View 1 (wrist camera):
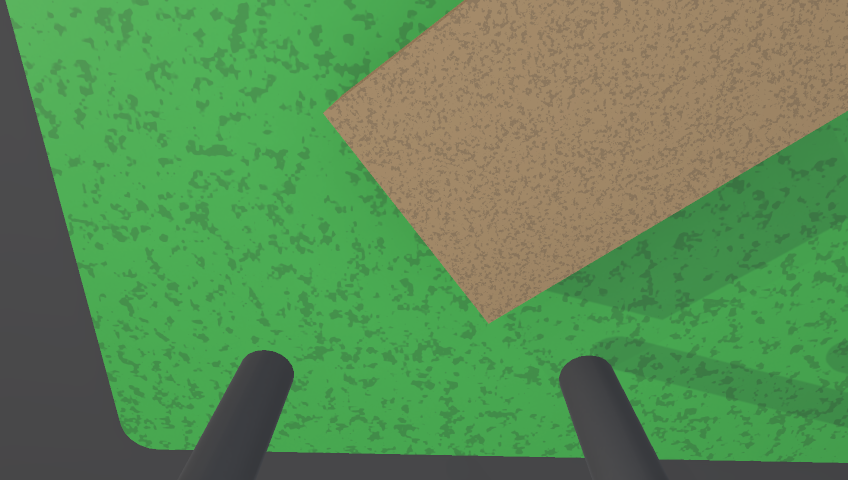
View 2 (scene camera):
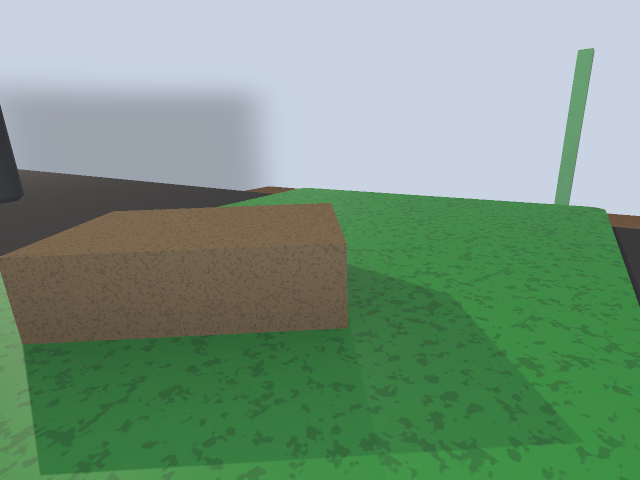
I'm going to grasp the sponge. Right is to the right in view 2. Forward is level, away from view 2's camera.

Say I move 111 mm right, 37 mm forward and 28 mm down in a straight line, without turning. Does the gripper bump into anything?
Yes.
